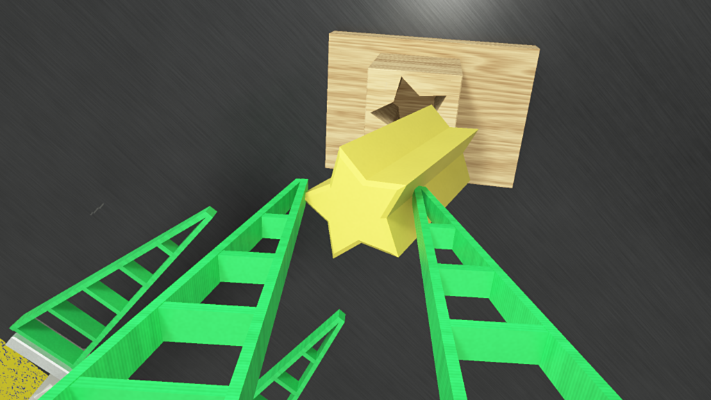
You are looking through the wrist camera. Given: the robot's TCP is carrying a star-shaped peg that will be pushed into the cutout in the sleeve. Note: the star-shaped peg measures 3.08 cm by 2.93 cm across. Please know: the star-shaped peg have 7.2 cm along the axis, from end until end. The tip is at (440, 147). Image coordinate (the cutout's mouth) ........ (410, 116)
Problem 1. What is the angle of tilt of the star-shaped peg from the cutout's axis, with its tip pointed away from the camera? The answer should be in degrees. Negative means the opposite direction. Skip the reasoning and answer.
3
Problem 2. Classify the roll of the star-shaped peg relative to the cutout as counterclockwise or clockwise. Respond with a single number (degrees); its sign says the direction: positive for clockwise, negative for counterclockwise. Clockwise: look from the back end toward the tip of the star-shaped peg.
0
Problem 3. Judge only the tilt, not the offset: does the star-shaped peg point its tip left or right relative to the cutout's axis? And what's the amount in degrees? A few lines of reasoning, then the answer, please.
Tip at (440, 147)
50 mm back along its center line: (386, 186)
If it were straight, that would be at (438, 203)
The difference has a component of 54.1 px left
At about 3.57 px/mm, that's 54.1 / 3.57 = 15.2 mm
Its back end leans asin(15.2 / 50) = 18° that way, so its tip points right
=> Right, 18°
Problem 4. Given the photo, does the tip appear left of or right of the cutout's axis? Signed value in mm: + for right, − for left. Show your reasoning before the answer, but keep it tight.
Tip at (440, 147), cutout at (410, 116)
Gap along the axis ≈ 19.8 mm
Pushed straight in, it lands at (440, 132)
Its miss has a component of 32.1 px right
Scale that way ≈ 2.49 px/mm
Offset = 32.1 / 2.49 = 12.9 mm
=> 12.9
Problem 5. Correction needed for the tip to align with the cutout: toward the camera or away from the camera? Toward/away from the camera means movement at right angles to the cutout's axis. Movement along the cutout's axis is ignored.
Toward
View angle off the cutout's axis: 15°
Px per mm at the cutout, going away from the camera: 2.4
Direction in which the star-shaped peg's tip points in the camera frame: [0.45, -0.31, 0.84]
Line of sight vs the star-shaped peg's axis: 22°
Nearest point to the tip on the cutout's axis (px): (407, 130)
